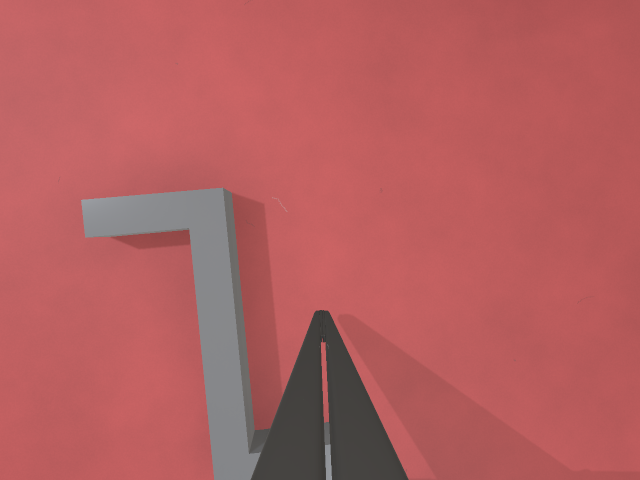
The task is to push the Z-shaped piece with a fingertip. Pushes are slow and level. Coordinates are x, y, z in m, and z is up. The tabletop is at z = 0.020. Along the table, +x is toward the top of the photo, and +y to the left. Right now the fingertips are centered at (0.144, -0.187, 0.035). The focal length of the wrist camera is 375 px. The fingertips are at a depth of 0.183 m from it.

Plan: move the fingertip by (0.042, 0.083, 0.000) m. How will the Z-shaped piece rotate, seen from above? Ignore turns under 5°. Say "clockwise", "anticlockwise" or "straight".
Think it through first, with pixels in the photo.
The push goes from (321, 313) to (148, 226).
In the photo, it goes mostly left.
The center of mass is at (224, 335).
The push's line passes above the center of mass.
Pushing left, above the center of mass, turns it counterclockwise.
Answer: anticlockwise

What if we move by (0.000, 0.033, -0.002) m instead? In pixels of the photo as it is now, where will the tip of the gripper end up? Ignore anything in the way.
(254, 313)

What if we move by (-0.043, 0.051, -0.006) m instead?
(219, 396)
